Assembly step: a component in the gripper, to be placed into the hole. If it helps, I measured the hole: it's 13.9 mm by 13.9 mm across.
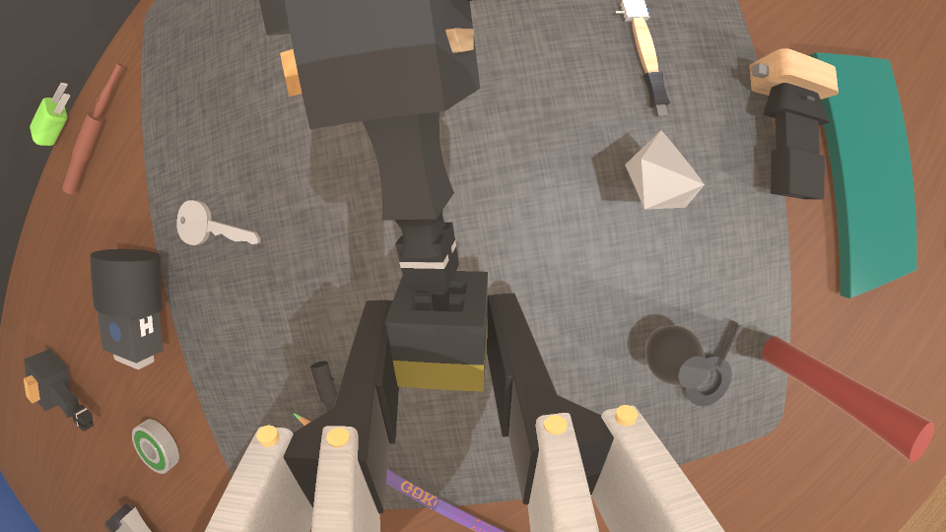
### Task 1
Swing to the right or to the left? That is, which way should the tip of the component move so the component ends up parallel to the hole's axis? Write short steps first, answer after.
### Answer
Tip at [434, 281]
50 mm back along its center line: [401, 103]
If it were straight, that would be at [422, 101]
The difference has a component of 20.8 px to the left
At about 4.28 px/mm, that's 20.8 / 4.28 = 4.9 mm
Its back end leans asin(4.9 / 50) = 6° that way, so its tip points to the right
Final answer: left
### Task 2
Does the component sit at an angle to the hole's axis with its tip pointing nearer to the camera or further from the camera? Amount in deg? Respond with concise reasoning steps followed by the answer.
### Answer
If it were straight, the component would be seen about 56° from end-on
It's seen about 58° from end-on
Its back end leans 58 - 56 = 2° further from the camera, so its tip points nearer to the camera
Final answer: nearer, 2°
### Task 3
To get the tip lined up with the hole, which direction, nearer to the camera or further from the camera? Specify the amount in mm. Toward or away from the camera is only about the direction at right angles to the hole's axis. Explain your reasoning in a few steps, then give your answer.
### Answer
Tip at [434, 281], hole at [440, 295]
Gap along the axis ≈ 0.7 mm
Pushed straight in, it lands at [434, 283]
Its miss has a component of 12.7 px further from the camera
Scale that way ≈ 2.05 px/mm
Offset = 12.7 / 2.05 = 6.2 mm
Final answer: nearer, 6.2 mm
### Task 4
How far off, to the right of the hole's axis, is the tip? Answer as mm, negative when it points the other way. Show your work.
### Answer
Tip at [434, 281], hole at [440, 295]
Gap along the axis ≈ 0.7 mm
Pushed straight in, it lands at [434, 283]
Its miss has a component of 4.9 px to the left
Scale that way ≈ 3.59 px/mm
Offset = 4.9 / 3.59 = 1.4 mm
Final answer: -1.4
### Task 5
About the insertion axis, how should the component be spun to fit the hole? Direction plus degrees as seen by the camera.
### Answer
CCW 9°
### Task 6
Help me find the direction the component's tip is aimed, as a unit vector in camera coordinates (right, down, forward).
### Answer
[0.11, 0.85, 0.52]
